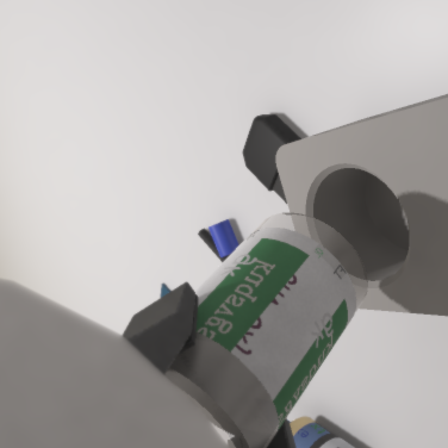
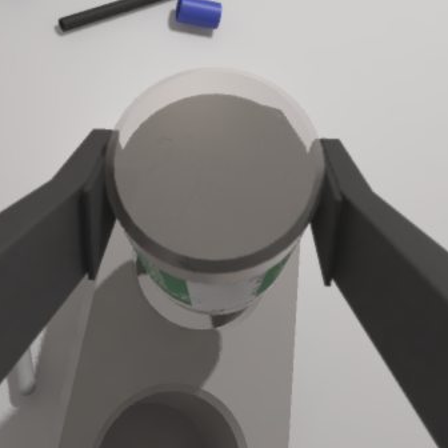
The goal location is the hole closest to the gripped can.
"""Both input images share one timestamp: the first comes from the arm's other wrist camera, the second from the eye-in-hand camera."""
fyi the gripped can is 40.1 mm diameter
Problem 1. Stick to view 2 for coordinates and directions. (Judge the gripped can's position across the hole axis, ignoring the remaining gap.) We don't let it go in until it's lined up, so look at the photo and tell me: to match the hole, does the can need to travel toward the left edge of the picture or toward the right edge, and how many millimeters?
Toward the right edge, 3.6 mm

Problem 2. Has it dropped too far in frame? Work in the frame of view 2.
Yes

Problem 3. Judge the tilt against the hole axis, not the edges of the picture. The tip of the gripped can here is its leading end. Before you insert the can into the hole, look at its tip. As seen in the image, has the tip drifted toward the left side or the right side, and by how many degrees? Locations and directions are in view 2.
The right side, 17 degrees

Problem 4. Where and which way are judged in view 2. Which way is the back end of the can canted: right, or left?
It's canted left.

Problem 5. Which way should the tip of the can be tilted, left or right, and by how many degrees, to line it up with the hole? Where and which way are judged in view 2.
Left, 17 degrees

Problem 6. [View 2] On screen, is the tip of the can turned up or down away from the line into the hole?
up

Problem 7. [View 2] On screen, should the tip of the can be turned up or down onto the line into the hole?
down
